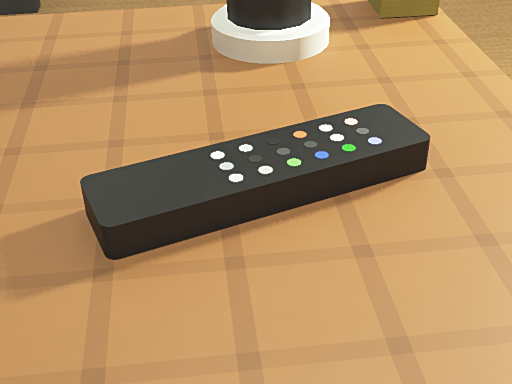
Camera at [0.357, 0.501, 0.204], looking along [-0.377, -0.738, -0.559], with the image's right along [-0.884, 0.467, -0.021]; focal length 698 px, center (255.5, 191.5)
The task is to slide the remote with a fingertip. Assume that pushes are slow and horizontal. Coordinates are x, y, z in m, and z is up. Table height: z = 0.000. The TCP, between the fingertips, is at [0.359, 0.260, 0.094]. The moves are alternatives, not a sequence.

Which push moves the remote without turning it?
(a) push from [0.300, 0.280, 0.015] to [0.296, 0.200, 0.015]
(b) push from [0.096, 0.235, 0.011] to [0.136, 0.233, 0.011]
(b)

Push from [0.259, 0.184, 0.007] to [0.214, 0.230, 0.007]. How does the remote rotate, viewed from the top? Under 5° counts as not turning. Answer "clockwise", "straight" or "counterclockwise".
counterclockwise

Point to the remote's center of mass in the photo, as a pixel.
[262, 172]

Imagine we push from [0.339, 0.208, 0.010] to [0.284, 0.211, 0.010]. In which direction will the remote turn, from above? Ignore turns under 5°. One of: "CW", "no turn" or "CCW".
no turn

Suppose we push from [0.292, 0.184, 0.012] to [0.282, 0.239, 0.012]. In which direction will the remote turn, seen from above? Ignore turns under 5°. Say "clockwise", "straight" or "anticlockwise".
anticlockwise

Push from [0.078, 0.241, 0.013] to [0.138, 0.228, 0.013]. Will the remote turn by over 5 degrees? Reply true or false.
false

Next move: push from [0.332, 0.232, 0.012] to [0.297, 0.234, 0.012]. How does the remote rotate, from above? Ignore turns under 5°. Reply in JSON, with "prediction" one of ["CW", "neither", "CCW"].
{"prediction": "neither"}

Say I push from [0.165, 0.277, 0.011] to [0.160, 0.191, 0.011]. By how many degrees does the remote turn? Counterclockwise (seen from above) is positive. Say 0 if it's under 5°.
38

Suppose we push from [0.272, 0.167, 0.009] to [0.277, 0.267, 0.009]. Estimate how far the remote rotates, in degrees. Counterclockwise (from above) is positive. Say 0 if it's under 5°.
36

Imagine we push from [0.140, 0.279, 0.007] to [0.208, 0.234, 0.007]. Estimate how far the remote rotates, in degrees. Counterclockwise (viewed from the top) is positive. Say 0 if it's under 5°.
18
